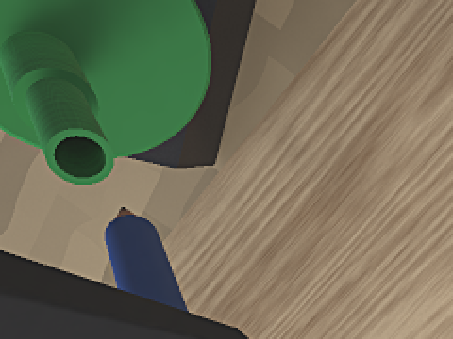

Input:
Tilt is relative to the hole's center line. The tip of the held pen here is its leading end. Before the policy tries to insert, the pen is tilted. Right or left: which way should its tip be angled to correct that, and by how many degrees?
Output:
Left, 2 degrees

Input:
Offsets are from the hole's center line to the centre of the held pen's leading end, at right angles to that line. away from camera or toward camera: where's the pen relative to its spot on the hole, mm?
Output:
away from camera, 2.0 mm

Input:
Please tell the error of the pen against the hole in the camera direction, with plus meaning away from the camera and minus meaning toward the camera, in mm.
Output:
+2.0 mm

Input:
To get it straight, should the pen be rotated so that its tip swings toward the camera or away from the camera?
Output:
Toward the camera

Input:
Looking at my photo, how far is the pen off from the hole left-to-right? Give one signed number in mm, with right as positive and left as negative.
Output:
+2.7 mm
